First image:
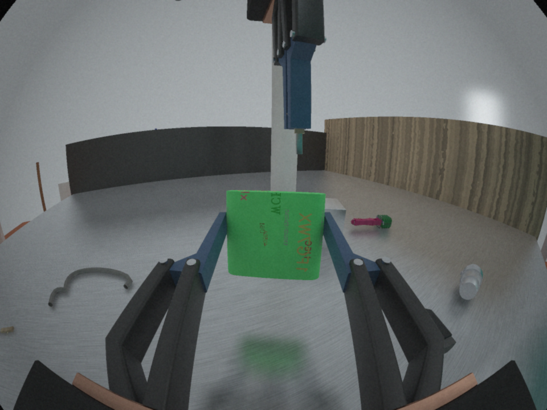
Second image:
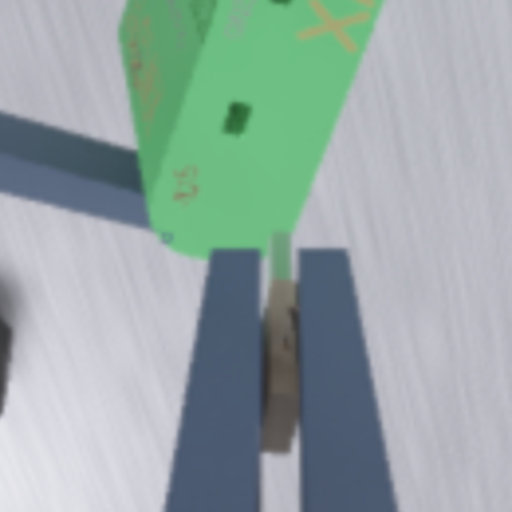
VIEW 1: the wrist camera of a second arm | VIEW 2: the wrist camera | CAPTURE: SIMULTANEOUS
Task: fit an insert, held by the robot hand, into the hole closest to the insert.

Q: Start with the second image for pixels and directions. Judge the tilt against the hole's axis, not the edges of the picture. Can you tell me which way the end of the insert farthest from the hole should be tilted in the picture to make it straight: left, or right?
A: Right
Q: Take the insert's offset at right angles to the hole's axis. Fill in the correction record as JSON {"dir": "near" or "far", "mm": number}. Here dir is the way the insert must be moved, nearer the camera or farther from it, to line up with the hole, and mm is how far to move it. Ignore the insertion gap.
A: {"dir": "near", "mm": 3.2}
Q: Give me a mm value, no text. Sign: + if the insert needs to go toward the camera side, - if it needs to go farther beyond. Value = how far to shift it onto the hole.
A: 3.2
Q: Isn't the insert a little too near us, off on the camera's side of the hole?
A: No
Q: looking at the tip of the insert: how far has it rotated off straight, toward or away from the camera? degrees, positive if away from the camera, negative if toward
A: +7°
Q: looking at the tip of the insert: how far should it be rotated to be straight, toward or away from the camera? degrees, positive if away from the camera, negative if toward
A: -7°
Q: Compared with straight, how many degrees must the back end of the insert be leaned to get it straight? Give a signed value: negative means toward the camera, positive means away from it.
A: +7°
